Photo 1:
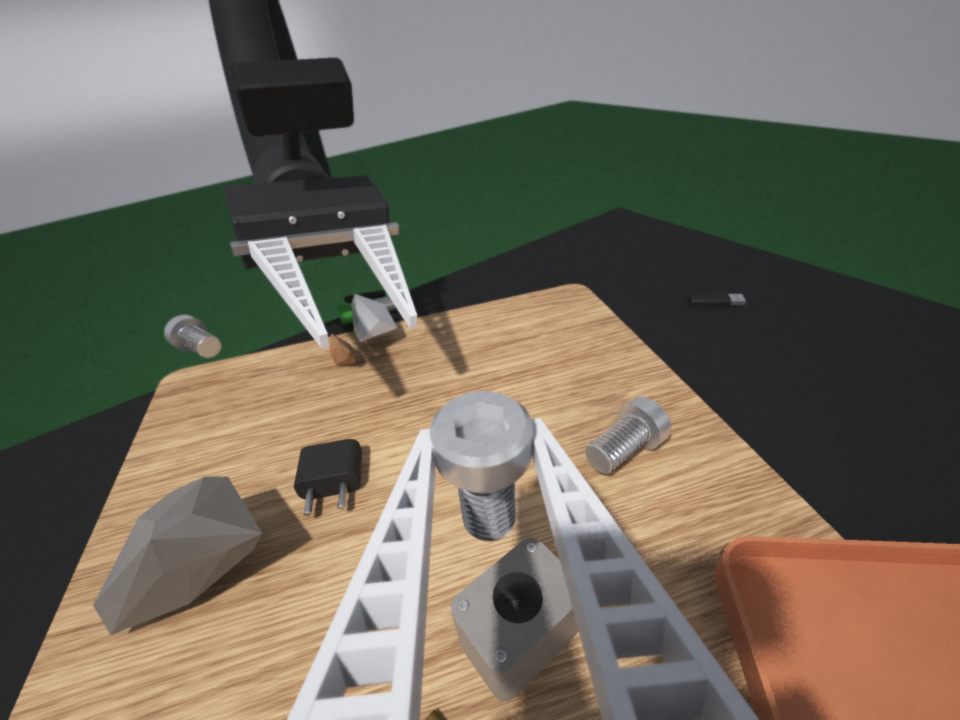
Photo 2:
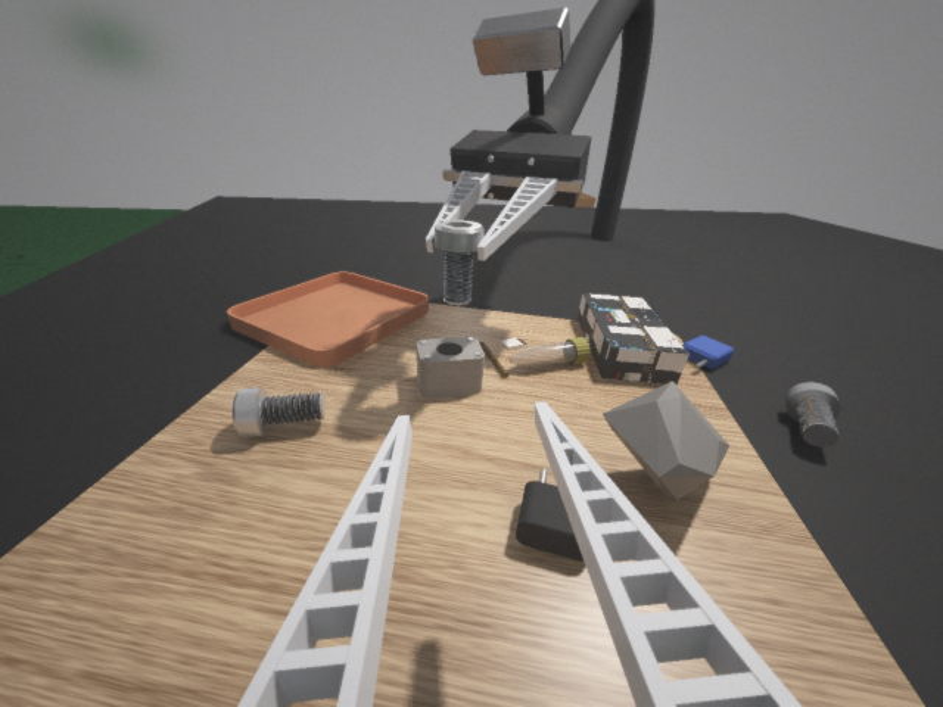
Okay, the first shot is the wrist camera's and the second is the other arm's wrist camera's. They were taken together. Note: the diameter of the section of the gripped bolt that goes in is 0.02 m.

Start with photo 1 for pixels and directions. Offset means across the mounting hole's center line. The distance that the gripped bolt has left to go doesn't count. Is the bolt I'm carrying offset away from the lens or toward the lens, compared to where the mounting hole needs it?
It's offset away from the lens.
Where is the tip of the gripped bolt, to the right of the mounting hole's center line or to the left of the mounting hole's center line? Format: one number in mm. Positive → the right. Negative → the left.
-8
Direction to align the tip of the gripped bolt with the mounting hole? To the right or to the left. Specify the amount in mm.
right, 8 mm
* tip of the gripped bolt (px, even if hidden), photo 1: (489, 517)
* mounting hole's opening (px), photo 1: (517, 596)
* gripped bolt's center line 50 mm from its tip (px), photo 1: (480, 422)
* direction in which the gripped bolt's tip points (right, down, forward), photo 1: [0.07, 0.78, 0.62]
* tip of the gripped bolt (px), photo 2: (457, 300)
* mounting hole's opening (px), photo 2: (449, 348)
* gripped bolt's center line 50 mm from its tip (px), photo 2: (459, 225)
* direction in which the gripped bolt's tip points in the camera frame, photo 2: [-0.05, 0.87, 0.49]
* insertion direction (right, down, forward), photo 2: [-0.06, 0.86, 0.50]
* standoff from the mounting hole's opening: 45 mm
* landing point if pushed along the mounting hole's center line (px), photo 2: (454, 356)
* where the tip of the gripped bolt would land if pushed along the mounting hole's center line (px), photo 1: (496, 578)
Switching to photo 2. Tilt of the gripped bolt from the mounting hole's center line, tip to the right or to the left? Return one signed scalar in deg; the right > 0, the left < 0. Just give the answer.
1
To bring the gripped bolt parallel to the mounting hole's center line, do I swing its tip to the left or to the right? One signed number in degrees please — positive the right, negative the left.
-1
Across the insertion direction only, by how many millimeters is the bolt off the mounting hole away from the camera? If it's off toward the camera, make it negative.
-11 mm
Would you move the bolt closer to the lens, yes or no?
No
